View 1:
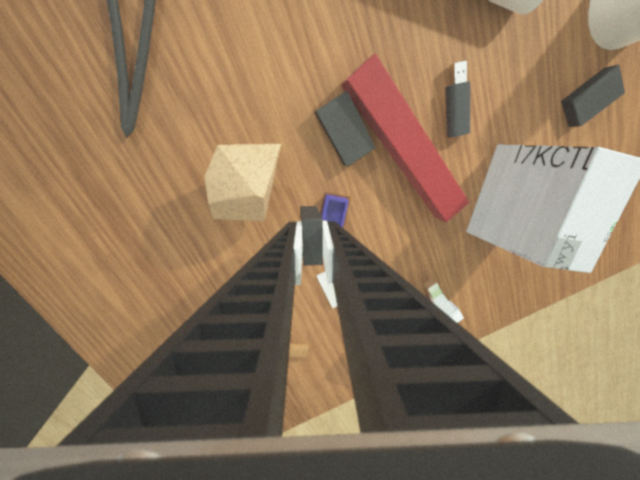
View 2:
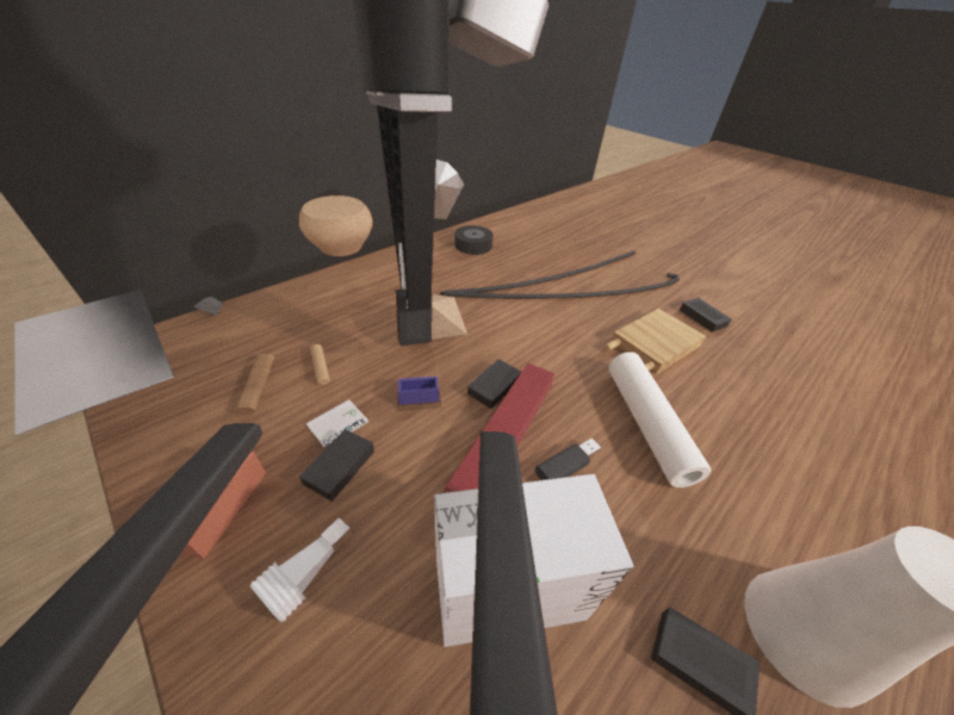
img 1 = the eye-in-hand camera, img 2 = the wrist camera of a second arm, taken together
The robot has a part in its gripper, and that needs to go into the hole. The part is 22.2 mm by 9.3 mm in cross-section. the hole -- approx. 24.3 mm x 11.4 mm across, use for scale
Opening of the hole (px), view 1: [333, 219]
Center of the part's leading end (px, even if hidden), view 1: [308, 224]
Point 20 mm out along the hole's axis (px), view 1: [336, 226]
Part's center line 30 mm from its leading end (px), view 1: [311, 237]
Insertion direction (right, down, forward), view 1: [-0.04, -0.30, 0.95]
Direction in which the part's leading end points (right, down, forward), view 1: [-0.10, -0.27, 0.96]
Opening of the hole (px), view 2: [418, 383]
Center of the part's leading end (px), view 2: [414, 340]
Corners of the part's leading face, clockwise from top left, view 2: [398, 339], [427, 335], [430, 342], [401, 346]
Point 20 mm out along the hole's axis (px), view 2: [416, 360]
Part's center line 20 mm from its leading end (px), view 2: [414, 316]
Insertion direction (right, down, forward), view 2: [-0.03, 0.83, 0.56]
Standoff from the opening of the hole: 25.2 mm
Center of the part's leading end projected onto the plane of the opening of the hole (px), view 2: [416, 369]
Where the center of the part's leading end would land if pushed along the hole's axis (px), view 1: [308, 214]
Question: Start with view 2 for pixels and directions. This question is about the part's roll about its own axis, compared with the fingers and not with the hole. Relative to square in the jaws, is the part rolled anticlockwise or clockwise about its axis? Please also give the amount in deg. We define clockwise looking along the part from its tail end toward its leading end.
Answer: 0 degrees
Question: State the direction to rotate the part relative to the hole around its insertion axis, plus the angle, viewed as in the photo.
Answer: clockwise, 11°
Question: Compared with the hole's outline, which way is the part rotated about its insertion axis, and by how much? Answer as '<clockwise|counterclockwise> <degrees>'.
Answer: counterclockwise 11
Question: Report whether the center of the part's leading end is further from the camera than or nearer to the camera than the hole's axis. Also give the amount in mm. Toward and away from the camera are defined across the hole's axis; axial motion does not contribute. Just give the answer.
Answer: Further, 17.4 mm
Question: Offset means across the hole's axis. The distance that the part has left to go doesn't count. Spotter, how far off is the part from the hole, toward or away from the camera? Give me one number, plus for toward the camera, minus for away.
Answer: -17.4 mm
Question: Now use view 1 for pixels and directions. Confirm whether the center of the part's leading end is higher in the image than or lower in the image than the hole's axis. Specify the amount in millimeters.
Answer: Higher, 3.0 mm
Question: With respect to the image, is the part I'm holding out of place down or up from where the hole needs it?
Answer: up
